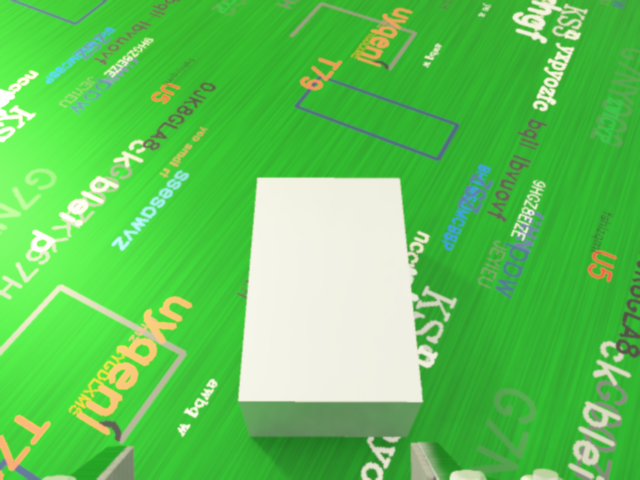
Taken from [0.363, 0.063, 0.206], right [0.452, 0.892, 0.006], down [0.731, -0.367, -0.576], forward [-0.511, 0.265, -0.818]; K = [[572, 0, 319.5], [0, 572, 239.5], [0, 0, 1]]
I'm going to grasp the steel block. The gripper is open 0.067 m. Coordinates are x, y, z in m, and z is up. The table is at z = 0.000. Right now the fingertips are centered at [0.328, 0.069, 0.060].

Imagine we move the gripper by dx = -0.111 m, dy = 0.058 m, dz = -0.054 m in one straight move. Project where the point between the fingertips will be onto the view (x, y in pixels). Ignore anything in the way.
[296, 206]

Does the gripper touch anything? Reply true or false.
true

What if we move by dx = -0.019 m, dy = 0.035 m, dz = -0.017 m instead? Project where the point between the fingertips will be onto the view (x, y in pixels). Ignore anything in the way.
[358, 372]

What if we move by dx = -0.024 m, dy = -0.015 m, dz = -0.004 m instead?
[186, 419]

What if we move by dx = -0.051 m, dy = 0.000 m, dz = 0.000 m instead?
[201, 307]

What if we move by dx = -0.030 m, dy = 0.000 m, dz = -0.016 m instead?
[234, 390]

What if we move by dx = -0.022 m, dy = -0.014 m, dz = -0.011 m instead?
[195, 432]

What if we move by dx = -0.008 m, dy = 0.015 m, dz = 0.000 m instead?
[315, 417]
